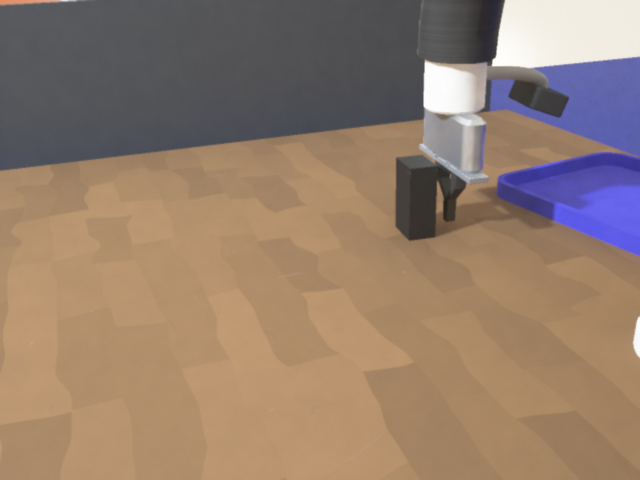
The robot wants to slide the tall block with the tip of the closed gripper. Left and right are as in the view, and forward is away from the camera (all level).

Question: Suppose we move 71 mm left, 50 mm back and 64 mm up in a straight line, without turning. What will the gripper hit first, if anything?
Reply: The tall block
